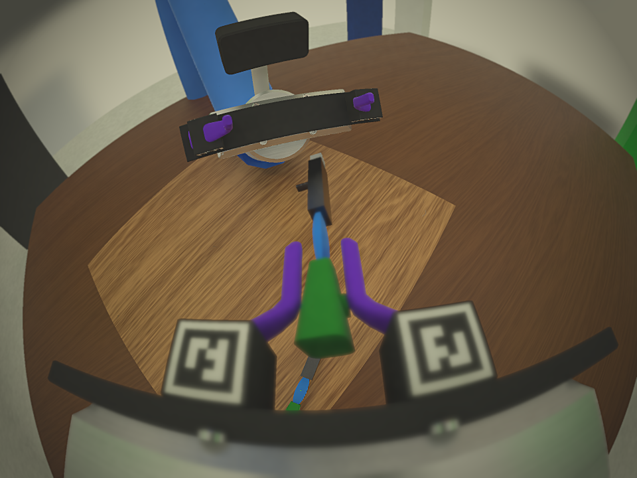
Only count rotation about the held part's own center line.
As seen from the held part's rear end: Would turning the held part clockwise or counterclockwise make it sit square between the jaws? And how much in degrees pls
Clockwise, 14 deg

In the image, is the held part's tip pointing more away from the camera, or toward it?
Away

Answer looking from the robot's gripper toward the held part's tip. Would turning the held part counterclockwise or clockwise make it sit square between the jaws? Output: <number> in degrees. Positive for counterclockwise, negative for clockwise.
-14
